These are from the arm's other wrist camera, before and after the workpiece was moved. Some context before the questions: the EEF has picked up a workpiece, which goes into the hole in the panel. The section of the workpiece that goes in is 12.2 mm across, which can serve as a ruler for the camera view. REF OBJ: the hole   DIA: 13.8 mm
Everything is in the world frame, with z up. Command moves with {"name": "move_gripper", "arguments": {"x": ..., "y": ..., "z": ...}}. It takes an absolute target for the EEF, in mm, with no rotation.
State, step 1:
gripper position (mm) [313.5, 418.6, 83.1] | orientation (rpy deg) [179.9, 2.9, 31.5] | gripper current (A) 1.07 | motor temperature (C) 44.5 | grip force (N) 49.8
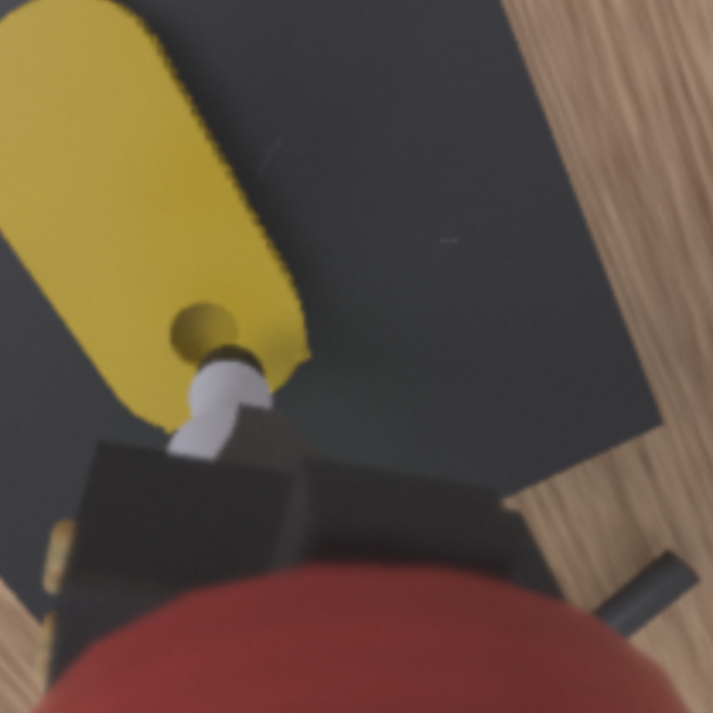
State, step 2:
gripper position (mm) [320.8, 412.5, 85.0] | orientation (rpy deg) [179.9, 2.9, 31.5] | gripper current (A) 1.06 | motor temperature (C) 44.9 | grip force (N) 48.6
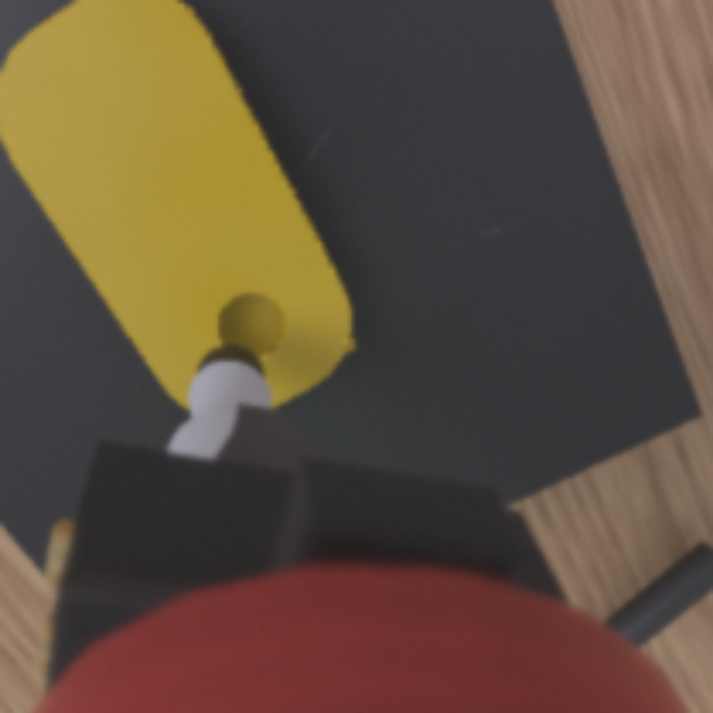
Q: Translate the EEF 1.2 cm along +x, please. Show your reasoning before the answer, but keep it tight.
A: Now at [320.8, 412.5, 85.0]
Move by [12.0, 0.0, 0.0]
x: 320.8 + 12.0 = 332.8
y: 412.5 + 0.0 = 412.5
z: 85.0 + 0.0 = 85.0
Answer: {"name": "move_gripper", "arguments": {"x": 332.8, "y": 412.5, "z": 85.0}}
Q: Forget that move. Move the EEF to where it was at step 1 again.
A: {"name": "move_gripper", "arguments": {"x": 313.5, "y": 418.6, "z": 83.1}}
